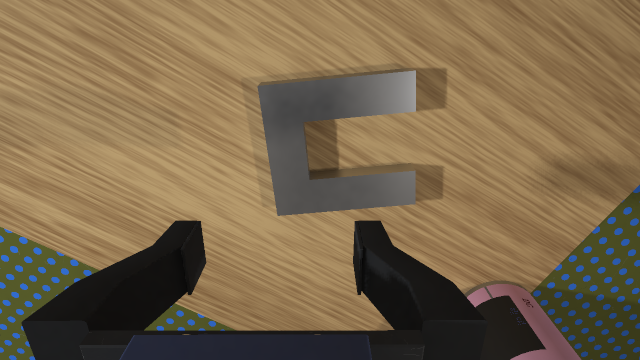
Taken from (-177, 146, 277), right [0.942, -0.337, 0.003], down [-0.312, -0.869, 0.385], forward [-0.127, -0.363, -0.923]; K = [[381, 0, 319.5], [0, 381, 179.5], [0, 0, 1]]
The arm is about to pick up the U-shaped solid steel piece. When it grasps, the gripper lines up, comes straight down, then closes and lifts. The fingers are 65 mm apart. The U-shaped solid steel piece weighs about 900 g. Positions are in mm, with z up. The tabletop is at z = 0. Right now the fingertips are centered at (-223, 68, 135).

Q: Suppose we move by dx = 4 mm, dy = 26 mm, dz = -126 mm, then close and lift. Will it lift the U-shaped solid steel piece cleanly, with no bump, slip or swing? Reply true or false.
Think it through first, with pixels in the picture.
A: Open fingertips: (241, 115) and (332, 115)
Their height above the table: 9 mm
Way in: a finger hits the U-shaped solid steel piece at (335, 103).
Answer: false
